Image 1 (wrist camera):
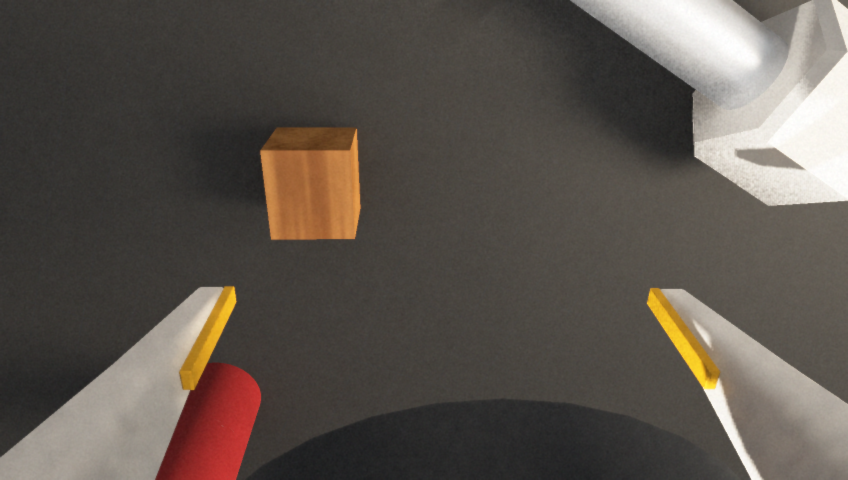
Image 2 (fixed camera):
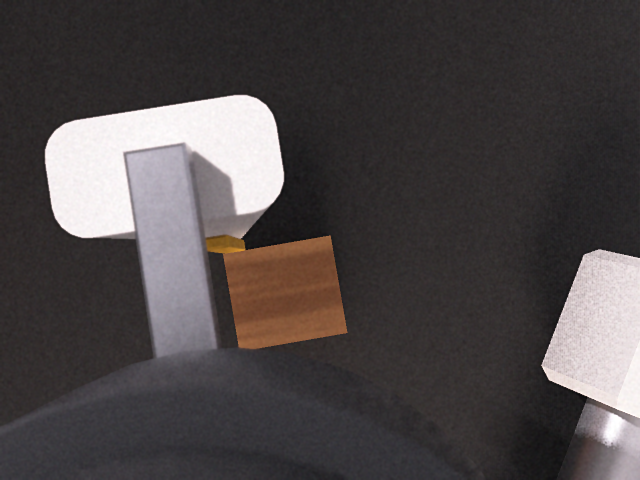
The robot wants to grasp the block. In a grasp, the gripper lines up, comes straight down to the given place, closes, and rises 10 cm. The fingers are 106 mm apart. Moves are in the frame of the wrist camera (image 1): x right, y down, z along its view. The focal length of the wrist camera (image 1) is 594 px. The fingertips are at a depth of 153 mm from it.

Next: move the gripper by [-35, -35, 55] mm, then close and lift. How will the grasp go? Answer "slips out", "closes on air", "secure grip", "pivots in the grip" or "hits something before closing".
secure grip

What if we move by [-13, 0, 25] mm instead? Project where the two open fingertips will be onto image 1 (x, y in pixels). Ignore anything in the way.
[218, 286] and [573, 287]

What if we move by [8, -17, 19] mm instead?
[286, 227] and [652, 229]

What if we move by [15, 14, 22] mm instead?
[312, 334] and [671, 334]

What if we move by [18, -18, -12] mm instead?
[296, 221] and [741, 225]

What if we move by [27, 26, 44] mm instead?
[361, 361] and [680, 362]

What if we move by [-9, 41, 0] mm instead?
[198, 453] and [611, 452]

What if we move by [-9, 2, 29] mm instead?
[237, 292] and [583, 293]

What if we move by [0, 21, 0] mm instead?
[235, 376] and [648, 376]
